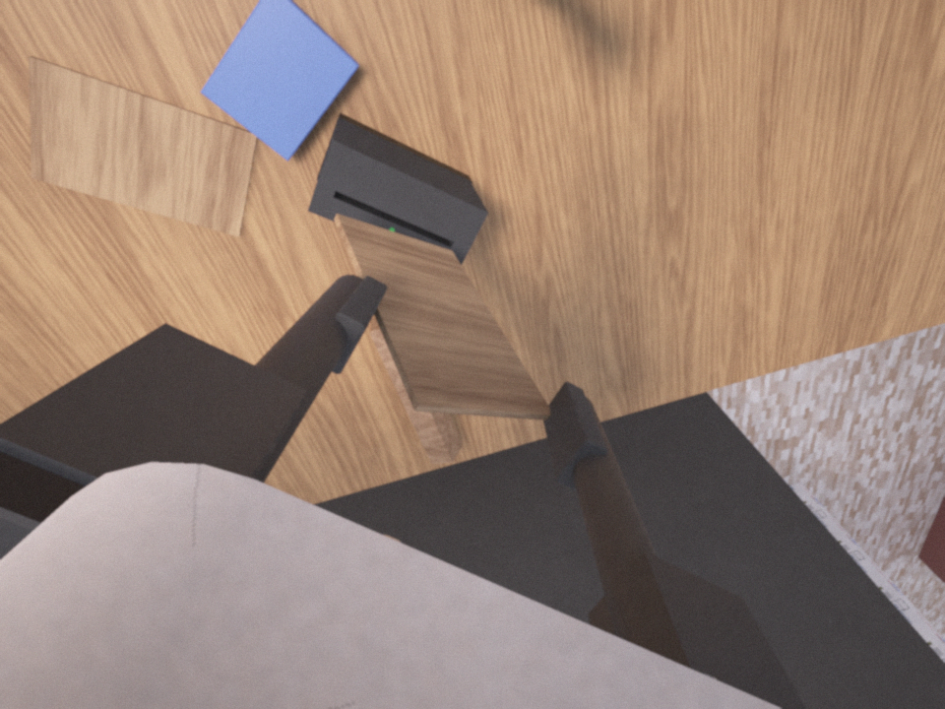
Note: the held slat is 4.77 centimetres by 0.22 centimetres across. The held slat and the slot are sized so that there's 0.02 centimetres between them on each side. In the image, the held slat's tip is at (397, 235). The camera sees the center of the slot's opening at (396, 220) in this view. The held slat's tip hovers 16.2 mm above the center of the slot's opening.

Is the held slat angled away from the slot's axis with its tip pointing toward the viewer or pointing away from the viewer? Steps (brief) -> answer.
Tip at (397, 235)
50 mm back along its center line: (448, 331)
If it were straight, that would be at (404, 300)
The difference has a component of 41.2 px away from the viewer
At about 3.07 px/mm, that's 41.2 / 3.07 = 13.4 mm
Its tail end leans asin(13.4 / 50) = 16° that way, so its tip points toward the viewer
Answer: Toward
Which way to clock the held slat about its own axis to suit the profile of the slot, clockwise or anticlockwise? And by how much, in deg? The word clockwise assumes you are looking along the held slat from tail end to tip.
Anticlockwise, 3°
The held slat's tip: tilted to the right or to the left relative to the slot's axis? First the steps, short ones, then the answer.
Tip at (397, 235)
50 mm back along its center line: (448, 331)
If it were straight, that would be at (404, 300)
The difference has a component of 40.9 px to the right
At about 3.5 px/mm, that's 40.9 / 3.5 = 11.7 mm
Its tail end leans asin(11.7 / 50) = 14° that way, so its tip points to the left
Answer: Left
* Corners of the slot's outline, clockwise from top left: (335, 190), (454, 242), (451, 247), (333, 197)
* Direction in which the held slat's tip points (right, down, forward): [-0.39, -0.70, 0.60]
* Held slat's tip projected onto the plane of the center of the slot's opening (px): (395, 220)
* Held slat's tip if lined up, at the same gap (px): (397, 235)
